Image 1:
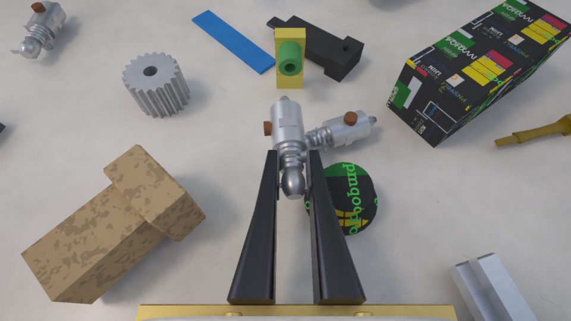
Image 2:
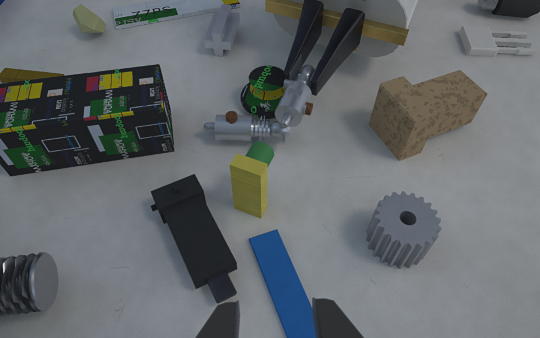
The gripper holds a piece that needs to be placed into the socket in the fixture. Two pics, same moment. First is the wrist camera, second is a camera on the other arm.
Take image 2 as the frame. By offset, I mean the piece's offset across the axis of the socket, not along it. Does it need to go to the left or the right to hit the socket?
left
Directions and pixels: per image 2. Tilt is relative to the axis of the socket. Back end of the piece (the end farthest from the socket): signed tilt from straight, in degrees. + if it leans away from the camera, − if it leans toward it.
3°
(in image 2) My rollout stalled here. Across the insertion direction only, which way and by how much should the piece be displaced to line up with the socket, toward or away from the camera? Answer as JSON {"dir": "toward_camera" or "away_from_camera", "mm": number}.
{"dir": "away_from_camera", "mm": 1.2}
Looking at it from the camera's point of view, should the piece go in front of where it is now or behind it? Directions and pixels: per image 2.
behind
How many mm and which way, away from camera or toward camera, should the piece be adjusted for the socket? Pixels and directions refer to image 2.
1.2 mm away from the camera.
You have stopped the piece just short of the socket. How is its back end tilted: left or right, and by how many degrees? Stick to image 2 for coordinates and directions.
Left, 4°
